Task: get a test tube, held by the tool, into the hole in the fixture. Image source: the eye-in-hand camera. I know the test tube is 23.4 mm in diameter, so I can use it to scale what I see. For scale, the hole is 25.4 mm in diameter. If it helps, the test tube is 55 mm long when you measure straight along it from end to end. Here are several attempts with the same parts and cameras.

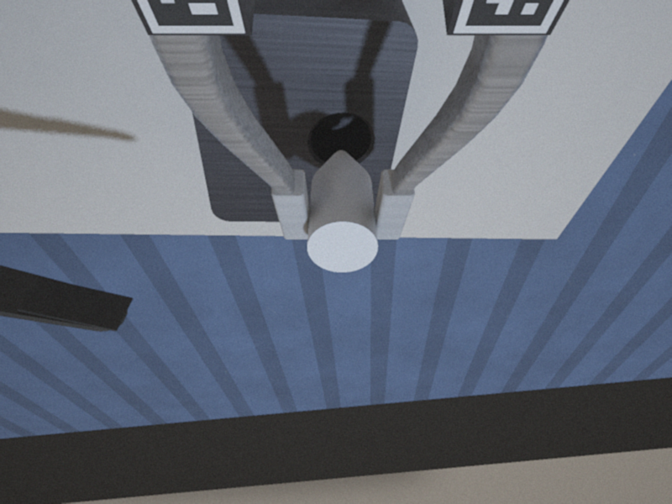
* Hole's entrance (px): (341, 142)

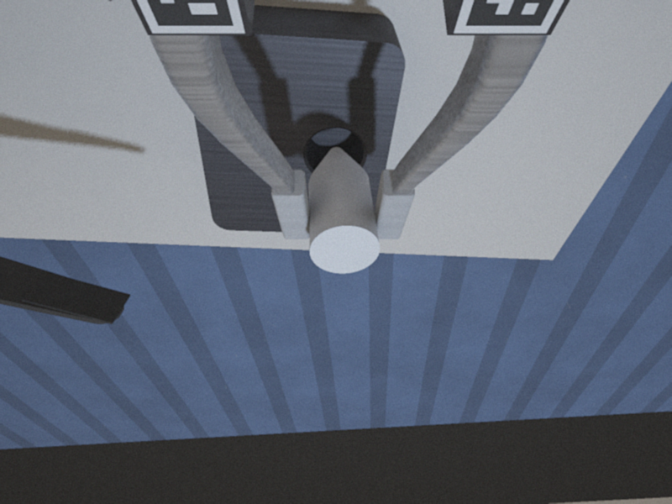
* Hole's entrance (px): (335, 155)

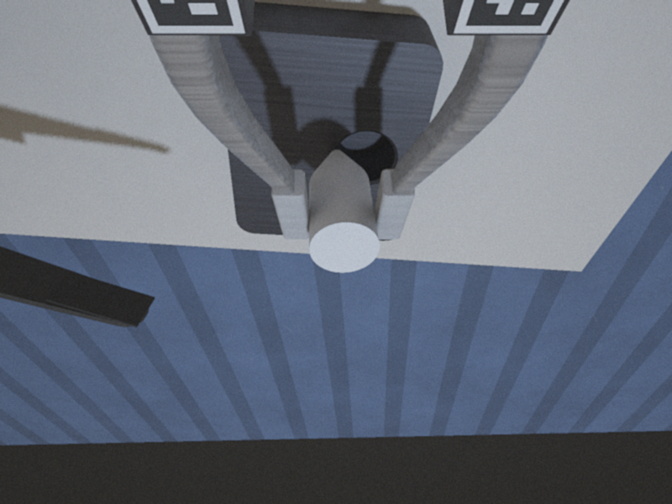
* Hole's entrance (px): (365, 159)

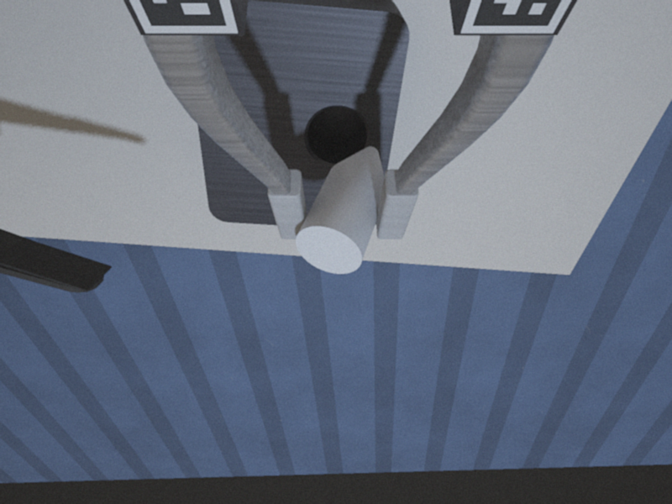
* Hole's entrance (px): (337, 137)

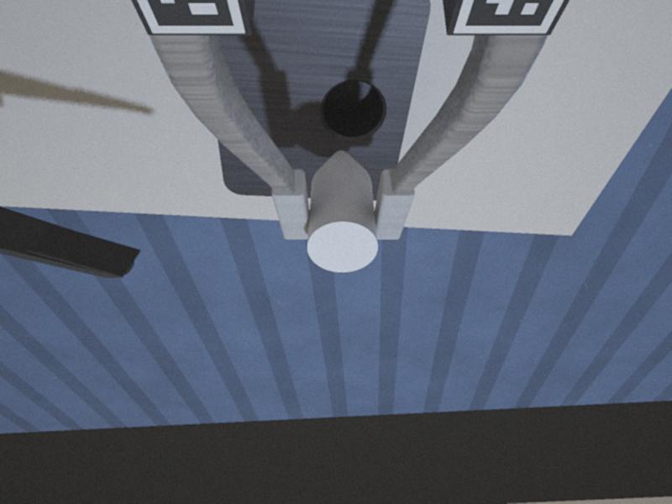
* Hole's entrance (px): (353, 112)

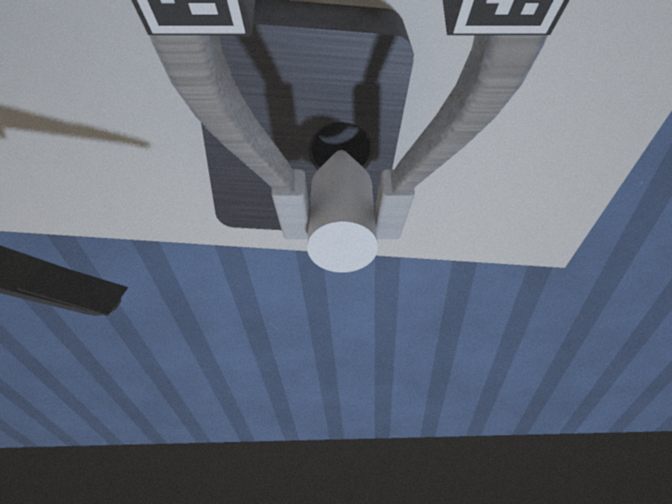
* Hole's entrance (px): (341, 151)

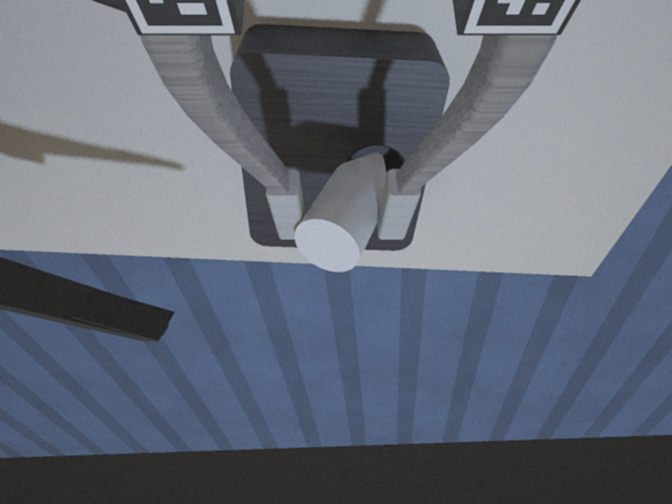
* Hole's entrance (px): (375, 172)

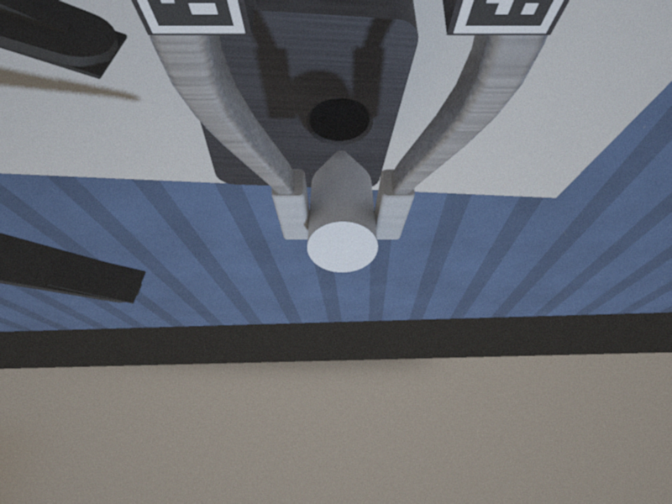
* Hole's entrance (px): (339, 123)
